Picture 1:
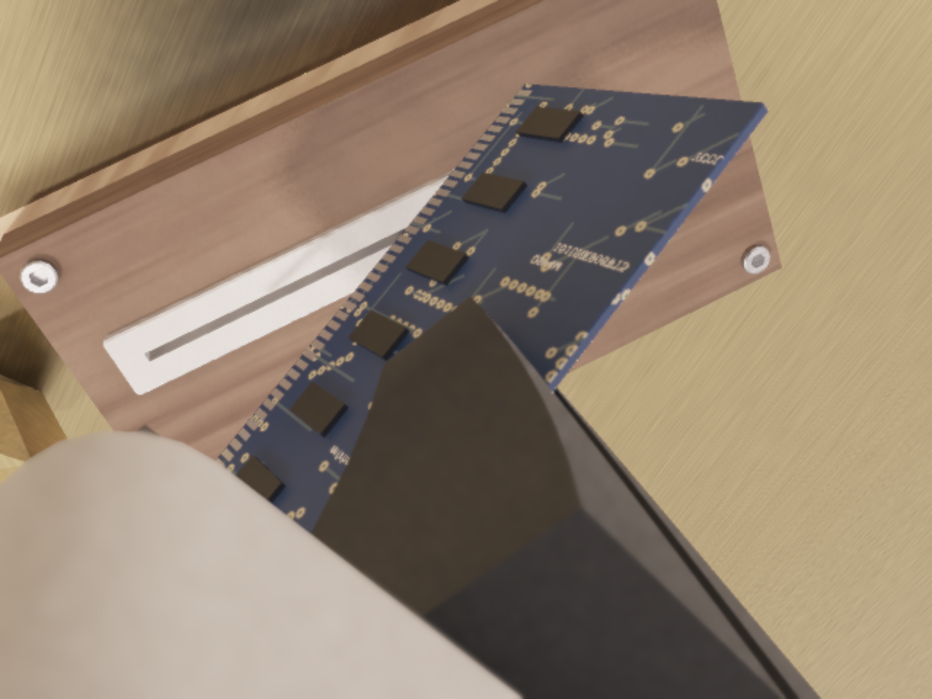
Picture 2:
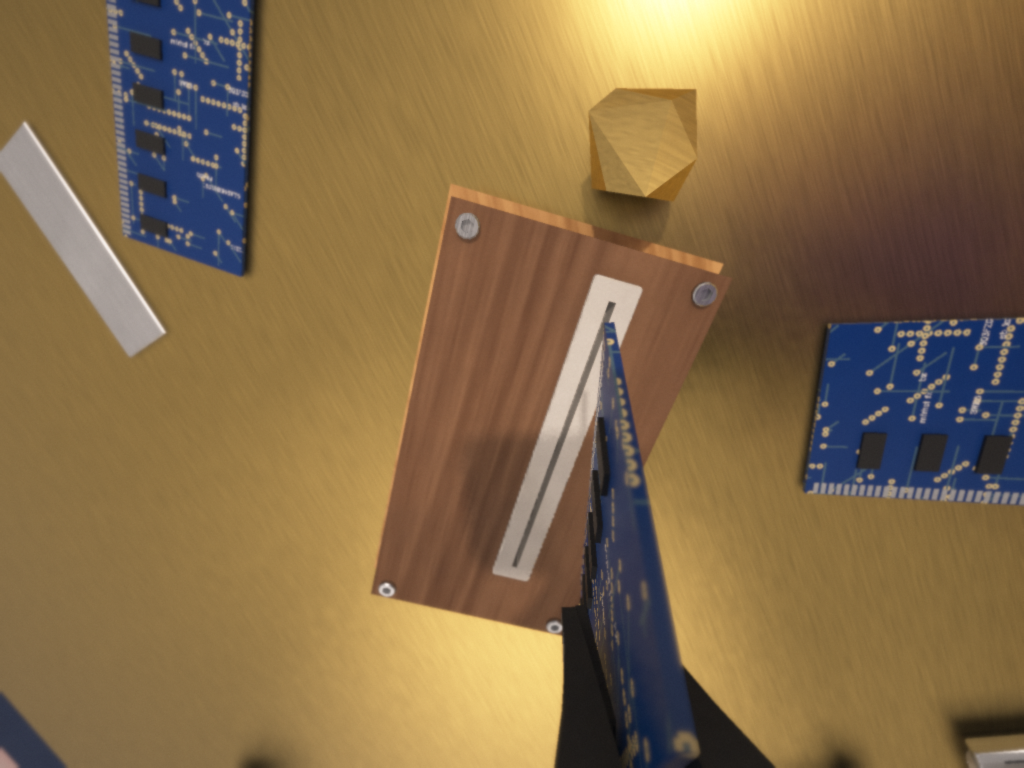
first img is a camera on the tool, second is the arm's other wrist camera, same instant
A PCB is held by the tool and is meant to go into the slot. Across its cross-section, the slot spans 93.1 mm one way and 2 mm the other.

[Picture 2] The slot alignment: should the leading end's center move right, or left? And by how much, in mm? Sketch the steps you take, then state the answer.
Leading end at (592, 489), slot at (556, 453)
Gap along the axis ≈ 24.8 mm
Pushed straight in, it lands at (578, 436)
Its miss has a component of 24.4 px right
Scale that way ≈ 3.43 px/mm
Offset = 24.4 / 3.43 = 7.1 mm
Answer: left, 7.1 mm

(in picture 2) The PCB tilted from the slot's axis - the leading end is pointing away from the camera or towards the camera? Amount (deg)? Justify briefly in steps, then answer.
If it were straight, the PCB would be seen about 38° from end-on
It's seen about 55° from end-on
Its tail end leans 55 - 38 = 17° away from the camera, so its leading end points towards the camera
Answer: towards, 17°

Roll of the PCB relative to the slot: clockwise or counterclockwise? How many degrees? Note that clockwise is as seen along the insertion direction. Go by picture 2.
counterclockwise, 18°

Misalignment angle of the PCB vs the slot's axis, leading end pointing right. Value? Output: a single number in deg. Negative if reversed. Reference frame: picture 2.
8

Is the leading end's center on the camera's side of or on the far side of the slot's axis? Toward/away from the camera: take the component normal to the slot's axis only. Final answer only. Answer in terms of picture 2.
camera's side
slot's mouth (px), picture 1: (375, 247)
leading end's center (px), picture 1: (353, 298)
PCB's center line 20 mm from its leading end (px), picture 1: (413, 327)
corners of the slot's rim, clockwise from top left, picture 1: (153, 348), (588, 139), (591, 148), (159, 357)
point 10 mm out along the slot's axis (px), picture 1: (385, 267)
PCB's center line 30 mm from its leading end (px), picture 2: (603, 630)
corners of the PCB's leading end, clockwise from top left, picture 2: (603, 333), (612, 333), (586, 575), (580, 575)
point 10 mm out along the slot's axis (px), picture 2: (559, 472)
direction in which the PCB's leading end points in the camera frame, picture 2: [0.09, -0.65, 0.76]
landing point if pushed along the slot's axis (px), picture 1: (331, 244)

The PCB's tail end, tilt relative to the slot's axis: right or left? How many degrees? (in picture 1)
right, 19°

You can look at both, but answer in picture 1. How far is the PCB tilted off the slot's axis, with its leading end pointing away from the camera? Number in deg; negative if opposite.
2

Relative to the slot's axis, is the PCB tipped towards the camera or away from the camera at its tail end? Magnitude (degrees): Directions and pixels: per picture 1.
towards, 2°
